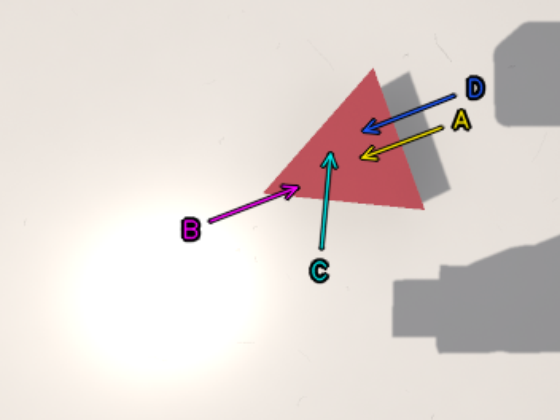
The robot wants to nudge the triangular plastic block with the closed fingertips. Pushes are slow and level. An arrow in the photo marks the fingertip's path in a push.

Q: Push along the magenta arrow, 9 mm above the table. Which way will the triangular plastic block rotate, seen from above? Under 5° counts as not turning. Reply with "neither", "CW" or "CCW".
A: neither

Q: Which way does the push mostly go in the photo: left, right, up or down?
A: right
